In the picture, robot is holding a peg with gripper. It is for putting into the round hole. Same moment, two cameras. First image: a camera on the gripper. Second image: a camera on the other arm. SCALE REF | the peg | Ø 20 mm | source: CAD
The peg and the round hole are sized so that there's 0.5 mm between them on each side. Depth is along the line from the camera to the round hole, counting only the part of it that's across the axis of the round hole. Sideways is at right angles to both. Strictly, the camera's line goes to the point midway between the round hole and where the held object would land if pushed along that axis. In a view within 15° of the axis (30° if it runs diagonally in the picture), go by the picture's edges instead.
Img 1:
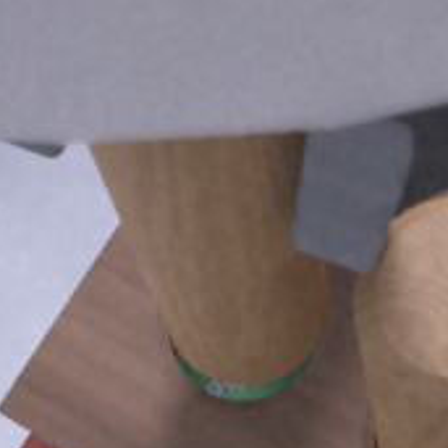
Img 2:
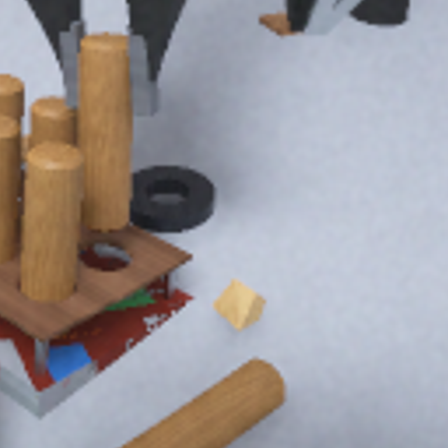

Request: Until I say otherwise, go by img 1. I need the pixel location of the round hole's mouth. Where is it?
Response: (243, 322)

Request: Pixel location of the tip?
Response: (246, 311)

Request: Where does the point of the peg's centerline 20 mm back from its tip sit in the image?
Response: (234, 253)

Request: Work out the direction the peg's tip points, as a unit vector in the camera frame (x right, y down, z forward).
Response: [0.09, 0.28, 0.96]

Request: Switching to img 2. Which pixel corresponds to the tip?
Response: (104, 223)

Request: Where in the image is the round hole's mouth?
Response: (105, 254)

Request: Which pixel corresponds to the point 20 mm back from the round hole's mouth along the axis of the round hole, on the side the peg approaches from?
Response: (109, 210)

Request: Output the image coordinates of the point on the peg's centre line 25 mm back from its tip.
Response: (105, 164)

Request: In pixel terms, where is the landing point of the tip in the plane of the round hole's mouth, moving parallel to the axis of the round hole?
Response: (101, 250)

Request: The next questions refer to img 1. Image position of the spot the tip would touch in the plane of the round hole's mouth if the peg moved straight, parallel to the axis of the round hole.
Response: (260, 342)

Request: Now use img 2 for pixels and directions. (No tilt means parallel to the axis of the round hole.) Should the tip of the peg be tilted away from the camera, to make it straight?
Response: Yes

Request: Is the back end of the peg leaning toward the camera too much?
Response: No

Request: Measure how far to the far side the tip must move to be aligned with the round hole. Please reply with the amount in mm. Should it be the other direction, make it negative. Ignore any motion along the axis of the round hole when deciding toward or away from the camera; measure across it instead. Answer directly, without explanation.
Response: -3.2

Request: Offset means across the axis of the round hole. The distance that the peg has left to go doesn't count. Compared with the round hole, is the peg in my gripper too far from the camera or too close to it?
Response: It's too far from the camera.

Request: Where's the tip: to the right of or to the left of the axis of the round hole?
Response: Left

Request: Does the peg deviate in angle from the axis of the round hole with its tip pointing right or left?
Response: Right
